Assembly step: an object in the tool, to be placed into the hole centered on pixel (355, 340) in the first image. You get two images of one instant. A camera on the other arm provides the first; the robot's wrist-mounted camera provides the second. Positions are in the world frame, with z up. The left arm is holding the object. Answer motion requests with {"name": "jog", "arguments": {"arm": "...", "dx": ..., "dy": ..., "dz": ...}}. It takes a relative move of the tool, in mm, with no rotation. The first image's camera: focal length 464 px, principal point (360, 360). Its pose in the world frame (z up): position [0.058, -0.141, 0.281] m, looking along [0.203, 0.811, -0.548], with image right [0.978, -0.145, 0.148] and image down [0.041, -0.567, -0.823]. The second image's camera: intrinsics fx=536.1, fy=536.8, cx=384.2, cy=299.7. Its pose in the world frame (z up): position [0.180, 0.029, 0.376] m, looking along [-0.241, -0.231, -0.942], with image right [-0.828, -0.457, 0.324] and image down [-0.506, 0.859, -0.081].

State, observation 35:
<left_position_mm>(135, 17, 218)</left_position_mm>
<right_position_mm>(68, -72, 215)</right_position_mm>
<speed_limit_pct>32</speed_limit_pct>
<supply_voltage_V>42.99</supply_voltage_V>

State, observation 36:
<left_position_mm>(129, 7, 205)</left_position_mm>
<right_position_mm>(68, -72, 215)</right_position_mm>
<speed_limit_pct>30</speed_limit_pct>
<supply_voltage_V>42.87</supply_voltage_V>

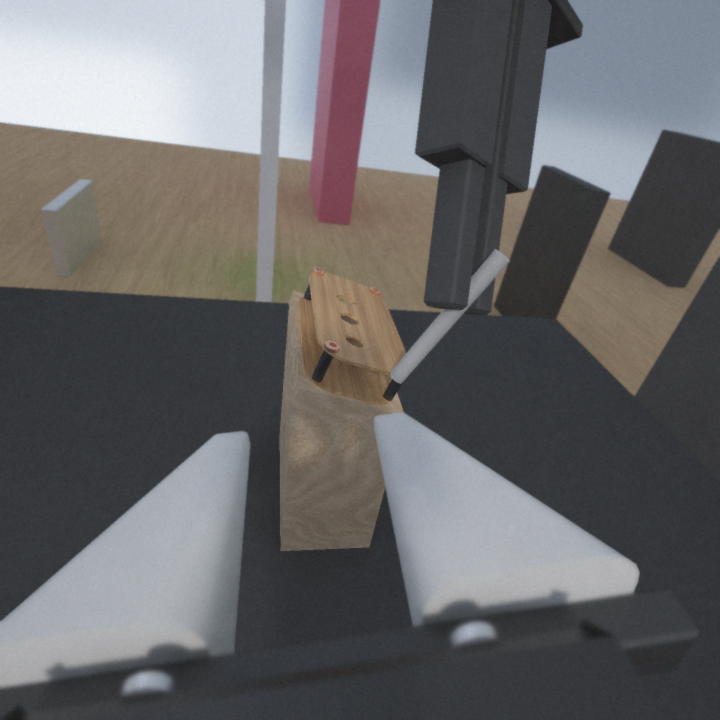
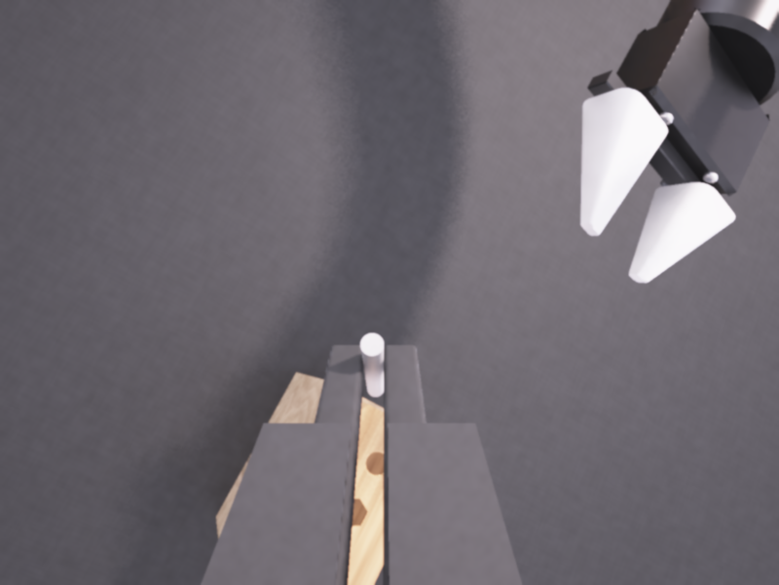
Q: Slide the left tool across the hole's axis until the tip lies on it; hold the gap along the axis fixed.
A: {"name": "jog", "arguments": {"arm": "left", "dx": -14, "dy": 25, "dz": 4}}
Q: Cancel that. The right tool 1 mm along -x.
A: {"name": "jog", "arguments": {"arm": "right", "dx": -1, "dy": 0, "dz": 0}}
